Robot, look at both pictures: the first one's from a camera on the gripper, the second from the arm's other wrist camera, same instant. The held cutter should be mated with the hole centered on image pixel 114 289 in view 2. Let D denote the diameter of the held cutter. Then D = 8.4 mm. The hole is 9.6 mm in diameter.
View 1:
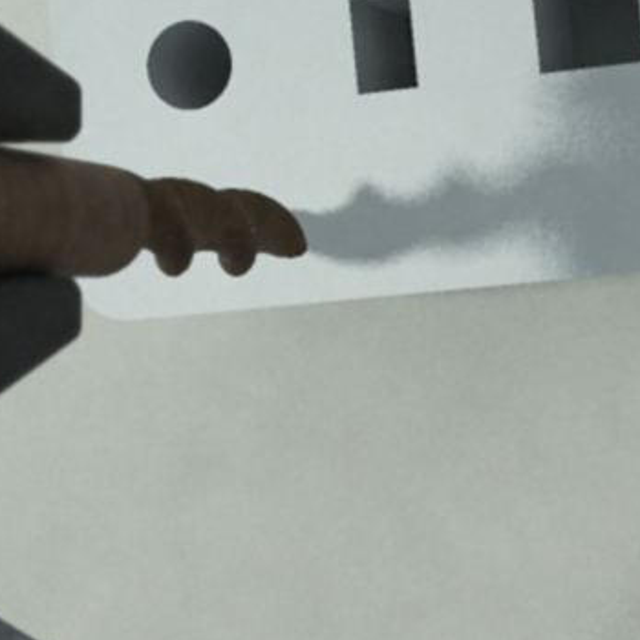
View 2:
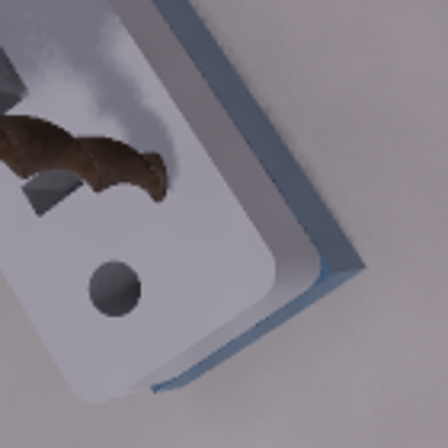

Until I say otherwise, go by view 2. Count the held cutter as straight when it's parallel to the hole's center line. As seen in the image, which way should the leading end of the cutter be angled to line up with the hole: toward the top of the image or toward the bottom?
top

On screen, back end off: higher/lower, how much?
Higher, 3°

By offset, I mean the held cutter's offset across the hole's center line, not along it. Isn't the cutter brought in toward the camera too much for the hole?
Yes

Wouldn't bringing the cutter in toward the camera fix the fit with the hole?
No

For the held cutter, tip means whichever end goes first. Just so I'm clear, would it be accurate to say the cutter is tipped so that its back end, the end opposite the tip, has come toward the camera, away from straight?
No

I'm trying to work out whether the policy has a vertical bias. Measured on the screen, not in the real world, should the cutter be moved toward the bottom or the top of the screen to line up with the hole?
Bottom
